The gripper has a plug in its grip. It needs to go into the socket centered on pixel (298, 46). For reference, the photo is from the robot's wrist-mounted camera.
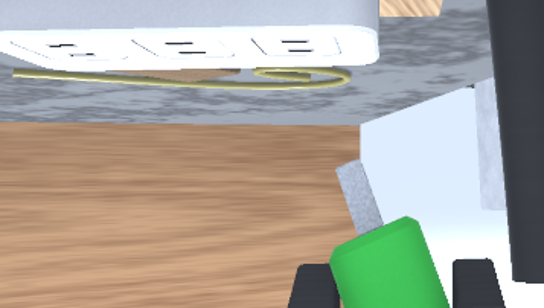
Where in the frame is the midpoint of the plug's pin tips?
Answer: [348, 164]
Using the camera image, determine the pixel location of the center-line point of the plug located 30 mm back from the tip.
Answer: [390, 285]
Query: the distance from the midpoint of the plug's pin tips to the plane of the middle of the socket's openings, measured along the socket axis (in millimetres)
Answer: 33.3 mm
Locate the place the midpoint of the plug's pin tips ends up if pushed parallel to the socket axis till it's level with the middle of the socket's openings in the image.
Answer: [350, 38]
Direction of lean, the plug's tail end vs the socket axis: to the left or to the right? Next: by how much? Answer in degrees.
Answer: right, 20°
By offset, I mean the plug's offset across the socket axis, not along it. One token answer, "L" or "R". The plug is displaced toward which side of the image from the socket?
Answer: R
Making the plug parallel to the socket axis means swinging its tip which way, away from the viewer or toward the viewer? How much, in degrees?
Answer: toward, 4°
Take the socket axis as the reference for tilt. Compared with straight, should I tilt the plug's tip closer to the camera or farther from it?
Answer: Closer to the camera.
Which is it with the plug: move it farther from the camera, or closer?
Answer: Move it farther from the camera, 10.8 mm.
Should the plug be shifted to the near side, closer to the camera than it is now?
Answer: No
